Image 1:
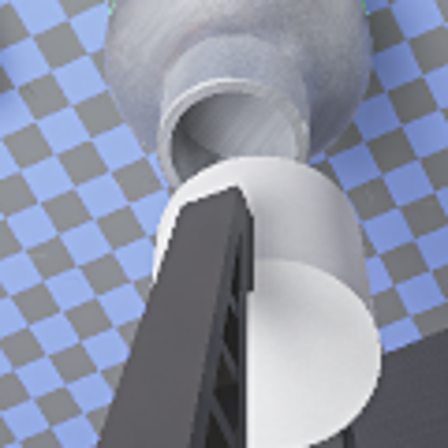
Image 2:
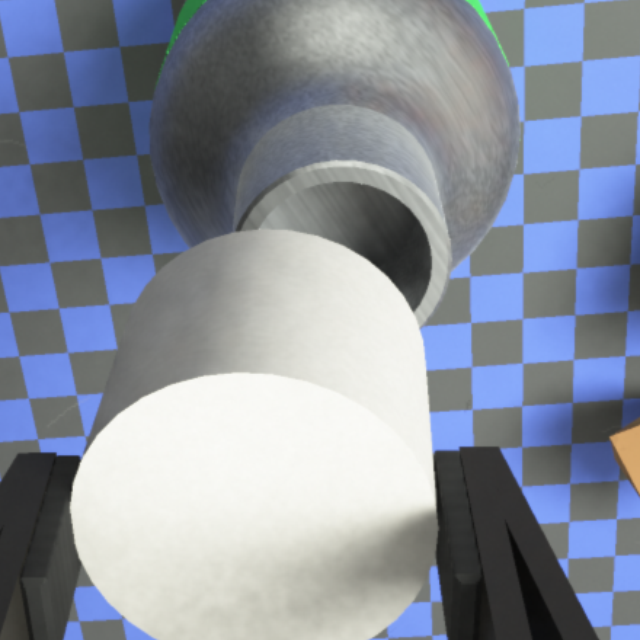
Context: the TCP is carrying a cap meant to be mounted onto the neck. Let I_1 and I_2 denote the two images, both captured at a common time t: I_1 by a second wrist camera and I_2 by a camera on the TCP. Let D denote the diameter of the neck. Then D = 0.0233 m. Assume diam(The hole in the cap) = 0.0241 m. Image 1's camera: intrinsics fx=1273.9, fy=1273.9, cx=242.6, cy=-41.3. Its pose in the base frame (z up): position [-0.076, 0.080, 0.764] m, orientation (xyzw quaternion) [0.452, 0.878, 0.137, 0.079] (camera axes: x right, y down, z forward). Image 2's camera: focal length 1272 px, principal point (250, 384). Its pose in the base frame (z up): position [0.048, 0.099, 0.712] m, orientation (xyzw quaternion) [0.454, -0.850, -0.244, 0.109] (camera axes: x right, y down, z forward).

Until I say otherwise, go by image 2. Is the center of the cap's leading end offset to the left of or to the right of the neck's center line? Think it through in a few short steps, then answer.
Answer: Leading end at (272, 366), neck at (340, 267)
Gap along the axis ≈ 17.8 mm
Pushed straight on, it lands at (276, 281)
Its miss has a component of 64.3 px left
Scale that way ≈ 9.52 px/mm
Offset = 64.3 / 9.52 = 6.8 mm
So: left
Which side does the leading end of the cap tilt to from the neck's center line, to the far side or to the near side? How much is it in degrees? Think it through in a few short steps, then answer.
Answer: If it were straight, the cap would be seen about 30° from end-on
It's seen about 31° from end-on
Its tail end leans 31 - 30 = 1° to the far side, so its leading end points to the near side
So: near side, 1°
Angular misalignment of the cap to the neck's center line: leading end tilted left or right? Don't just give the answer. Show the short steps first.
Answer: Leading end at (272, 366)
20 mm back along its center line: (257, 493)
If it were straight, that would be at (267, 491)
The difference has a component of 10.2 px left
At about 12.46 px/mm, that's 10.2 / 12.46 = 0.8 mm
Its tail end leans asin(0.8 / 20) = 2° that way, so its leading end points right
So: right
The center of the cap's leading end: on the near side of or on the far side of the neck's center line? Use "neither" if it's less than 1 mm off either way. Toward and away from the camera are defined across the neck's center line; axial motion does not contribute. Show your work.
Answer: Image 2: leading end at (272, 366), neck at (340, 267)
Image 1: leading end at (259, 245), neck at (232, 149)
Let g be the gap along the axis, d the offset away from image 2's camera, and s the offset to the right in image 2
s ≈ -6.7 mm
In image 2 it looks 8.8 mm out along the axis: 0.43 g + 0.9 d + 0.05 s = 8.8
In image 1 it looks 12.9 mm out along the axis: 0.45 g - 0.37 d - 0.81 s = 12.9
Solving: g = 17.9 mm, d = 1.6 mm
So: far side
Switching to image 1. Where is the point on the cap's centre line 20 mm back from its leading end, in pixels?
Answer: (262, 334)
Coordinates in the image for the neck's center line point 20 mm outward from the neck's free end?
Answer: (229, 216)
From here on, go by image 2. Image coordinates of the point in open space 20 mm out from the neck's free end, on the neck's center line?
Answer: (345, 362)
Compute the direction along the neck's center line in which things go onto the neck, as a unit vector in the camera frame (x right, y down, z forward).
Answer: [0.04, -0.51, 0.86]
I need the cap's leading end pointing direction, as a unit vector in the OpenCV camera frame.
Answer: [0.08, -0.52, 0.85]
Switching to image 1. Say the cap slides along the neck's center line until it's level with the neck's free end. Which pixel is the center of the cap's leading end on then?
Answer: (259, 183)
